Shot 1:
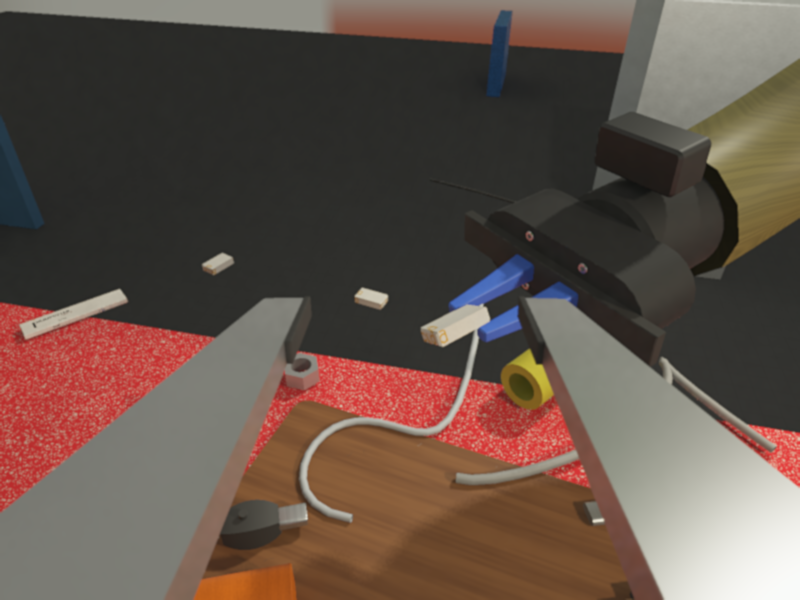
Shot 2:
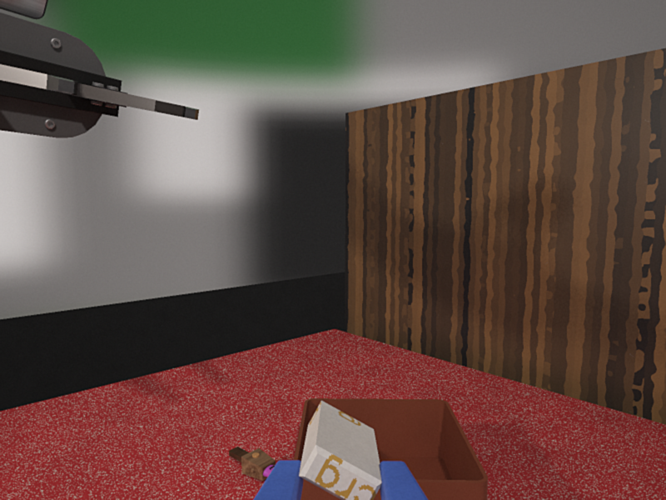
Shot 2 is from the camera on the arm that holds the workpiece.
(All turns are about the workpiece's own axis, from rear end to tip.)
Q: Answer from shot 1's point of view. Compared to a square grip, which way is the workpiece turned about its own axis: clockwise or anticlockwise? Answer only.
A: Anticlockwise
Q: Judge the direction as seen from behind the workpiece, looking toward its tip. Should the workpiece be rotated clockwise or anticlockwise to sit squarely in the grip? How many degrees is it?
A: 28.6 deg anticlockwise
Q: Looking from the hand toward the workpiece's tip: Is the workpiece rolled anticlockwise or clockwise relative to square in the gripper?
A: Clockwise
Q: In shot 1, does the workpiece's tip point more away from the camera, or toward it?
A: Toward
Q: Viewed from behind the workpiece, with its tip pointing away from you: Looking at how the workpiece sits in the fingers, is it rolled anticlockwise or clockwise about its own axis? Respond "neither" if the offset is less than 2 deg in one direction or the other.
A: Clockwise
